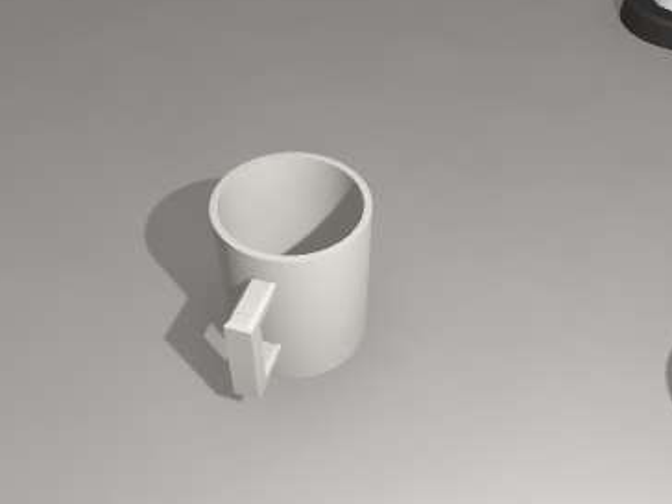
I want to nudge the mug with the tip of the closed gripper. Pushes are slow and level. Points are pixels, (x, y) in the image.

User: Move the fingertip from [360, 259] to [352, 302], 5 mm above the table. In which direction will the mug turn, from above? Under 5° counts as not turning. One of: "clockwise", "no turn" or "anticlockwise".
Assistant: clockwise
